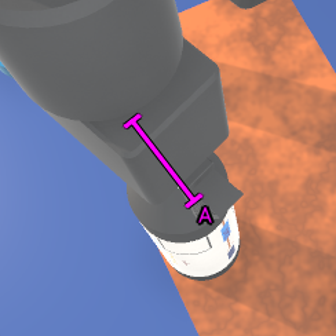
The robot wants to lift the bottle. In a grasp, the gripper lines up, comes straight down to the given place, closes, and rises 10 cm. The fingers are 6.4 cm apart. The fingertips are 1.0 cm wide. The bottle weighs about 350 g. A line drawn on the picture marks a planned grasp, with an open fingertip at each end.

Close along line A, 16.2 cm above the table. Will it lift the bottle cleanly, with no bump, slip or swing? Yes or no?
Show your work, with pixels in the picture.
Open fingertips: [132, 121] and [193, 200]
Way in: clear.
The fingers overlap it by 2.6 cm from their tips.
Width at the pads: 2.8 cm
Once gripped, the pads press on it head-on.
Weight: about 350 g
Center of mass: [189, 214], 0.1 cm horizontally from the middle of where it's gripped
The pads can hold that.
Answer: Yes
